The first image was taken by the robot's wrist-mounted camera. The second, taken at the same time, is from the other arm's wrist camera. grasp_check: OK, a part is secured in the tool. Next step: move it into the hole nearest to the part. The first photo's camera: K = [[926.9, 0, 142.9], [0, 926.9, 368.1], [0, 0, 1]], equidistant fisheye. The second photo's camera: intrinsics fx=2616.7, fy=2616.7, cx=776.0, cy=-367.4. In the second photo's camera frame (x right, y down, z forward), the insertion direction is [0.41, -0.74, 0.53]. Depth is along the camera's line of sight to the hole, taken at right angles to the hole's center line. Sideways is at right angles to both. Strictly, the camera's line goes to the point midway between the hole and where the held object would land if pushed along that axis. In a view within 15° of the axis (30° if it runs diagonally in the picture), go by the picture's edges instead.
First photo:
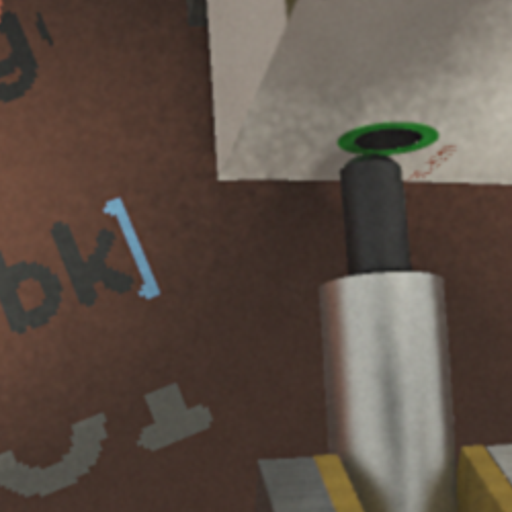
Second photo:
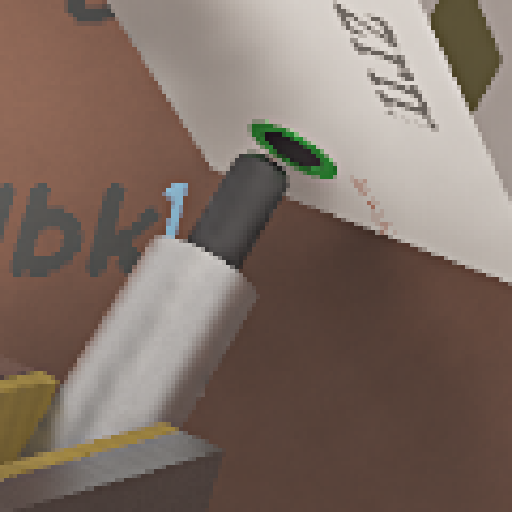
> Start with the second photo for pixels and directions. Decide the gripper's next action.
Move the part 1.4 mm right and 1.2 mm to the near side. Then push it straight in.
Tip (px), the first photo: [369, 160]
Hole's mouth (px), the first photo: [388, 139]
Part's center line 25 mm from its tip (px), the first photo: [391, 450]
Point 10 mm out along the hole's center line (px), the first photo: [398, 250]
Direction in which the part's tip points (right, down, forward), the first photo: [-0.04, -0.99, 0.09]
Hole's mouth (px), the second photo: [293, 150]
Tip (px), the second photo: [267, 163]
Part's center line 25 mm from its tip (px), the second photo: [119, 411]
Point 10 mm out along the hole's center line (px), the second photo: [236, 245]
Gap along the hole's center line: 1.9 mm
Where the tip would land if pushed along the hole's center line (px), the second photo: [277, 146]
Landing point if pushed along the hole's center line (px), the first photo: [367, 140]
